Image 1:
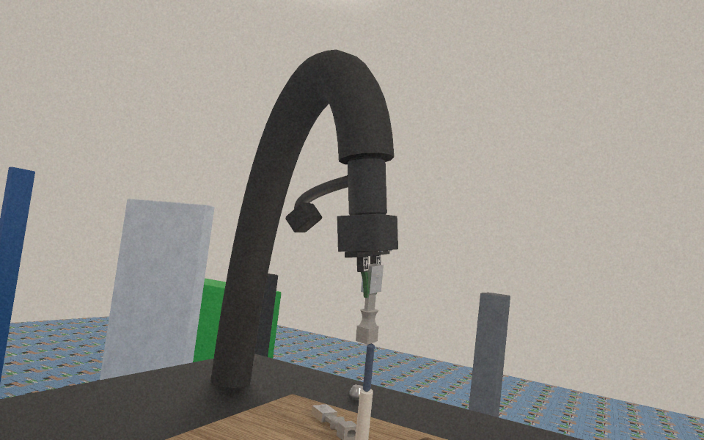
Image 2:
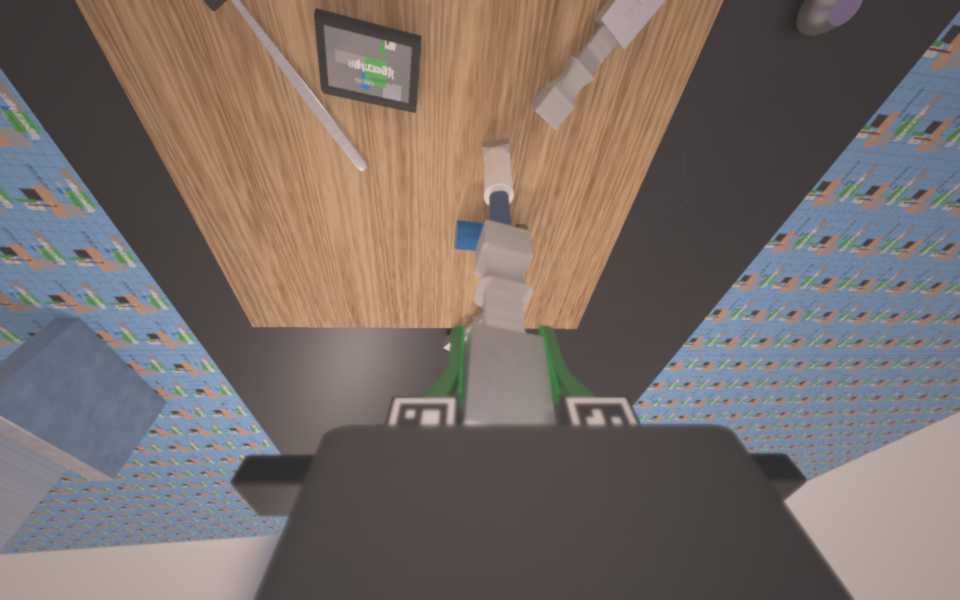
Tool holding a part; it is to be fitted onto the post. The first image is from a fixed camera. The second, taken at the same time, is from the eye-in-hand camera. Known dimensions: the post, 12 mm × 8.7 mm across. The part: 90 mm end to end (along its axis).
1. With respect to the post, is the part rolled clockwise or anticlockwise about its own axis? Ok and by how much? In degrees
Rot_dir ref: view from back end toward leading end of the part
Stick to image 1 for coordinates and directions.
23 degrees clockwise
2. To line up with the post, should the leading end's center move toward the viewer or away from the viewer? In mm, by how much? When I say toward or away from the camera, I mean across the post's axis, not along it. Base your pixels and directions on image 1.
2.0 mm toward
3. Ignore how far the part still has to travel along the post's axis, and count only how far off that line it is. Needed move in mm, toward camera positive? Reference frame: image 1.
2.0 mm
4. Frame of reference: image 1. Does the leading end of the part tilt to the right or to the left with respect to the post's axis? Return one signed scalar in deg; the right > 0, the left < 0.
0
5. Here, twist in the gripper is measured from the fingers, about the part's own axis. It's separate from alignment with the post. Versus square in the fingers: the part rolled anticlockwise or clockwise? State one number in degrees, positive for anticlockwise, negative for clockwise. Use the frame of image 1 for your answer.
-14
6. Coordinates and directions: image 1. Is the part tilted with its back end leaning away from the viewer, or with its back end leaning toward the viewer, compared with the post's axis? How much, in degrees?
1 degree toward
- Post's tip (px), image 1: [371, 344]
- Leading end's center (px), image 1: [366, 341]
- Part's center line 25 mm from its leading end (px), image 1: [368, 320]
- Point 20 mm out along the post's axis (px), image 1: [372, 327]
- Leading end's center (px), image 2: [502, 241]
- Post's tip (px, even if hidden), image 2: [501, 248]
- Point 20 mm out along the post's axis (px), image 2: [502, 275]
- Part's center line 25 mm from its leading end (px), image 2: [502, 275]
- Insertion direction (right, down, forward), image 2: [0.02, -0.68, 0.73]
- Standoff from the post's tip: 2.5 mm
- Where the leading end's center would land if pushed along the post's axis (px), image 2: [502, 238]
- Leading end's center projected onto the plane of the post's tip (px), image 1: [366, 343]
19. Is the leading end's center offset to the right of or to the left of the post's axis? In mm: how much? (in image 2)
0.6 mm right
